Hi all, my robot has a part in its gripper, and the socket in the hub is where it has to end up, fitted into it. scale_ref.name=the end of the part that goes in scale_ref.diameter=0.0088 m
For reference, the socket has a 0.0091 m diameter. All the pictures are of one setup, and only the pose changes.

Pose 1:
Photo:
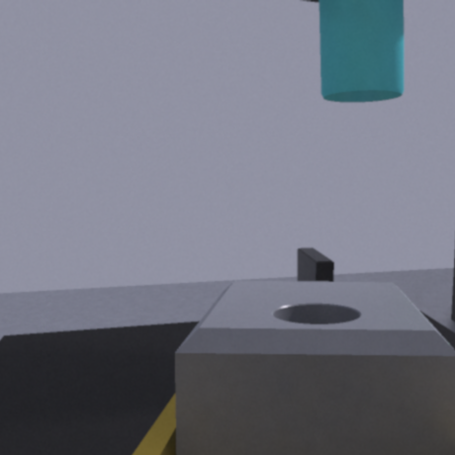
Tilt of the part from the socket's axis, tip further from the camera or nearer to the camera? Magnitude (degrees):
1° further
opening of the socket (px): [316, 312]
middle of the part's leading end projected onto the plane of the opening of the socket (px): [358, 306]
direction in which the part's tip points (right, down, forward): [0.03, 0.99, 0.11]
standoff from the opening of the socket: 22.8 mm

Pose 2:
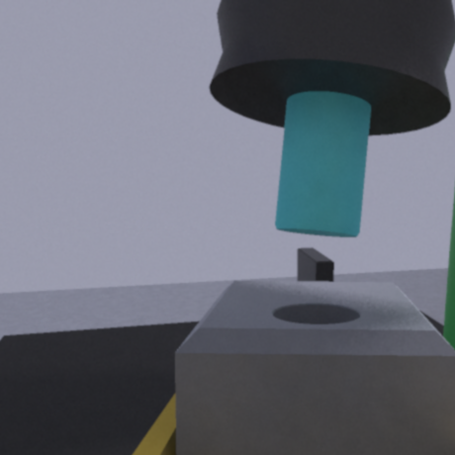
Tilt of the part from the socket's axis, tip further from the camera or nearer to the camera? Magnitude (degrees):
9° nearer
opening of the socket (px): [316, 312]
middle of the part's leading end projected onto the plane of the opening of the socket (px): [315, 313]
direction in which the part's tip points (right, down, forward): [-0.09, 0.99, -0.05]
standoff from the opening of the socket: 8.4 mm

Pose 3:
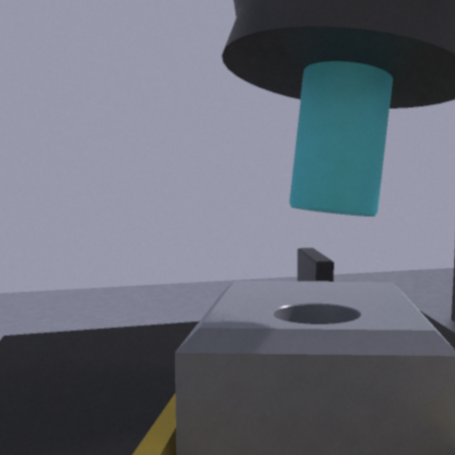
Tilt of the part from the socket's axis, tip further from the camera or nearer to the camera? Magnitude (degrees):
6° nearer
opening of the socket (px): [316, 312]
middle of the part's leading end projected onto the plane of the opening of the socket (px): [331, 318]
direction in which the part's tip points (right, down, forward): [-0.11, 0.99, 0.01]
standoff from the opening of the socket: 10.8 mm

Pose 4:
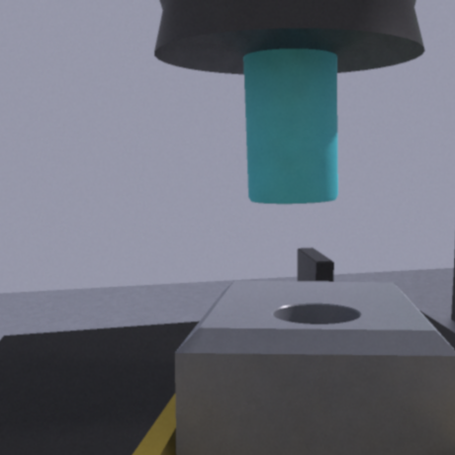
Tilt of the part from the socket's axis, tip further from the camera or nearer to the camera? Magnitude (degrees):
4° further
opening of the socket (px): [316, 312]
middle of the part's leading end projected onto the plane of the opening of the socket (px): [292, 318]
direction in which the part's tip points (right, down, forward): [0.02, 0.99, 0.16]
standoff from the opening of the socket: 11.9 mm

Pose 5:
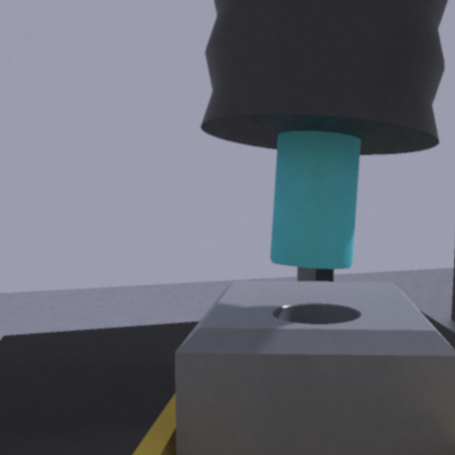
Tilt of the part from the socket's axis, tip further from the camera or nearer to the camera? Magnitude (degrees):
4° nearer
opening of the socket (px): [316, 312]
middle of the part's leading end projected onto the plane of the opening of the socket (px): [310, 309]
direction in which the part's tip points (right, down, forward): [-0.07, 1.00, 0.03]
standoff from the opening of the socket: 4.9 mm

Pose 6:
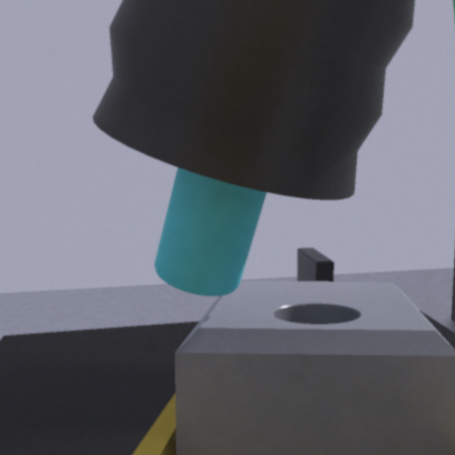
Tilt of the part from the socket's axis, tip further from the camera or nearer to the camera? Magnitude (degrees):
14° further
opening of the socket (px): [316, 312]
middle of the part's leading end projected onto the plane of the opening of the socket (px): [197, 314]
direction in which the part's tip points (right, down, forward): [-0.30, 0.91, 0.30]
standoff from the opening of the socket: 4.0 mm

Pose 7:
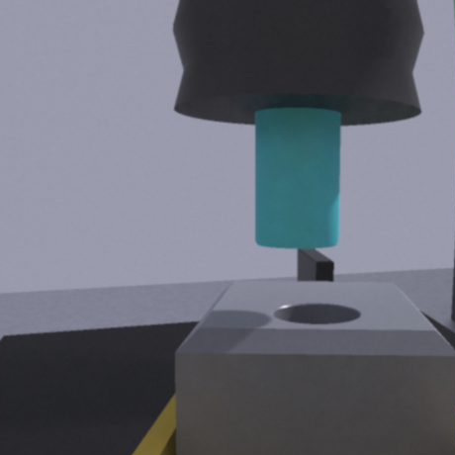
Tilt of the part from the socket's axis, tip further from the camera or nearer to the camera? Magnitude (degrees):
0°
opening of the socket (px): [316, 312]
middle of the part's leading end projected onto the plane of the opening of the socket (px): [296, 311]
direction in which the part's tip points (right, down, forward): [-0.01, 0.99, 0.10]
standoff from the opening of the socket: 7.2 mm

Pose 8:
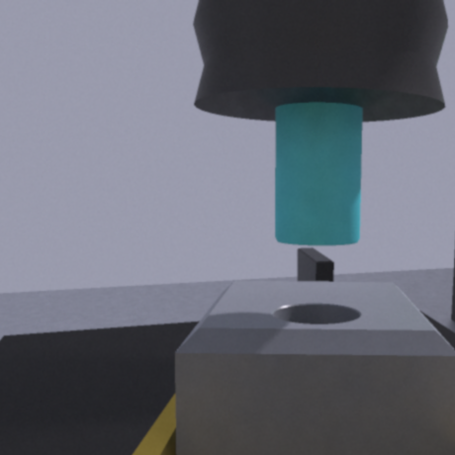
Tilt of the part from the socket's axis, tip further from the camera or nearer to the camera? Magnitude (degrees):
0°
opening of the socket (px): [316, 312]
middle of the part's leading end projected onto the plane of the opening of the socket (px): [316, 312]
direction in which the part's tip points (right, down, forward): [-0.01, 0.99, 0.10]
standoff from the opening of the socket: 7.6 mm
